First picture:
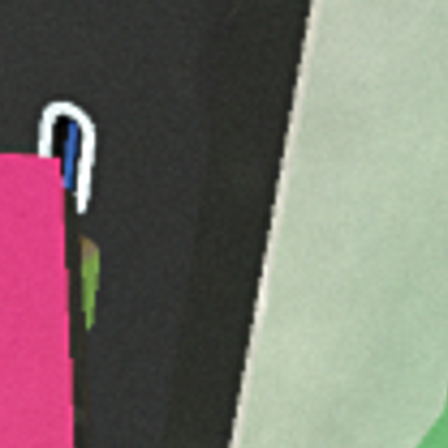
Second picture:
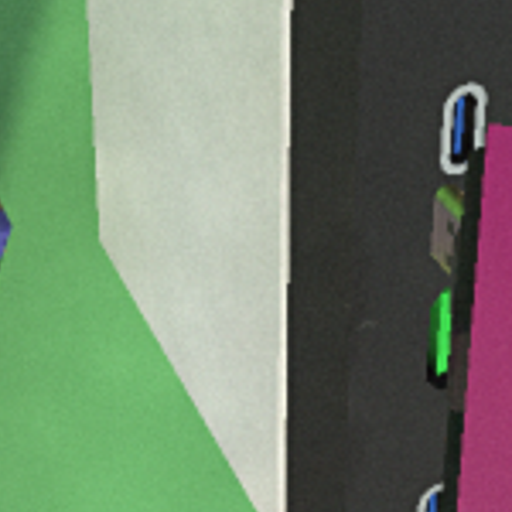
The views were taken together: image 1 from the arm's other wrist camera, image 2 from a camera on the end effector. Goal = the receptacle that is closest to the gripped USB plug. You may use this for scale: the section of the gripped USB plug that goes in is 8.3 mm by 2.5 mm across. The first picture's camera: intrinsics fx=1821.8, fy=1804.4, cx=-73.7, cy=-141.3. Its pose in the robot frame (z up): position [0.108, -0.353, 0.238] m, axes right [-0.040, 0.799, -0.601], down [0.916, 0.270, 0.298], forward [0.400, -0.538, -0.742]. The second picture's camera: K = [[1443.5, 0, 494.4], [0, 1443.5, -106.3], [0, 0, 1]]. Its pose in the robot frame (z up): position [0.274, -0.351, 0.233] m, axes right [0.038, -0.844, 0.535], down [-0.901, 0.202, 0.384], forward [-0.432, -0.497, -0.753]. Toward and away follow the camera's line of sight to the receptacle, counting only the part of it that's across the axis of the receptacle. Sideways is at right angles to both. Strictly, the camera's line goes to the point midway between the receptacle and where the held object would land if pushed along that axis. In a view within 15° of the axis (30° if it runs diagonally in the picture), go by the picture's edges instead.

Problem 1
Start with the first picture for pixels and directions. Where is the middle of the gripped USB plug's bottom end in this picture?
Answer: (82, 282)
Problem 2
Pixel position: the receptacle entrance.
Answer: (64, 160)
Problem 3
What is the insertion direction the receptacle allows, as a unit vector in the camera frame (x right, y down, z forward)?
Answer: [0.60, -0.30, 0.74]
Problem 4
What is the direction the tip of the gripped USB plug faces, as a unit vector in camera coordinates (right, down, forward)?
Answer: [0.59, -0.30, 0.75]
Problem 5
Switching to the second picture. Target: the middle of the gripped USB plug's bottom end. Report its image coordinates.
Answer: (443, 219)
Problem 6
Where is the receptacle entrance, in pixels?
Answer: (463, 129)
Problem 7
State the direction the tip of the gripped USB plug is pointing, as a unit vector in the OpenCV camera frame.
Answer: [-0.53, -0.38, 0.76]
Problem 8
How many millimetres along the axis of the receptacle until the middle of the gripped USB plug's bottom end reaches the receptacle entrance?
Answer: 12.1 mm
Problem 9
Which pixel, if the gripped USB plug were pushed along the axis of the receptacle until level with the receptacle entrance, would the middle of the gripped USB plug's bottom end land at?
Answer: (381, 151)
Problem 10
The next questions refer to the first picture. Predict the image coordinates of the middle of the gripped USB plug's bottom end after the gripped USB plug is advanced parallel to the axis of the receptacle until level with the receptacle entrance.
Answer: (166, 209)
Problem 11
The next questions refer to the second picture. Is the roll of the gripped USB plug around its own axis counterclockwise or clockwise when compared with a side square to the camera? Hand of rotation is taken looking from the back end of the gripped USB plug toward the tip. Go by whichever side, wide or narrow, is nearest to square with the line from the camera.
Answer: clockwise
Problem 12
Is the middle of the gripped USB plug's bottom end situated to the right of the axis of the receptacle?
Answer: no
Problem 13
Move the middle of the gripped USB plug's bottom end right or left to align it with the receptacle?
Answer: right
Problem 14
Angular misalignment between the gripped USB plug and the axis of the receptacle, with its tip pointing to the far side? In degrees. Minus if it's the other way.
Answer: 1
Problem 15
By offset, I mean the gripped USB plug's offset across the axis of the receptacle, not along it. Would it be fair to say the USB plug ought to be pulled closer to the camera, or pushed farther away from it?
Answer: pushed
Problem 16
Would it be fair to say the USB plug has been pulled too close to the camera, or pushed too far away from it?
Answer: pulled
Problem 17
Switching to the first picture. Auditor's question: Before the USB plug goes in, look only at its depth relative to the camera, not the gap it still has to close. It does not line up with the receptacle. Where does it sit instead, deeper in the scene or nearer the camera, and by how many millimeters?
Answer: Nearer the camera, 5.1 mm
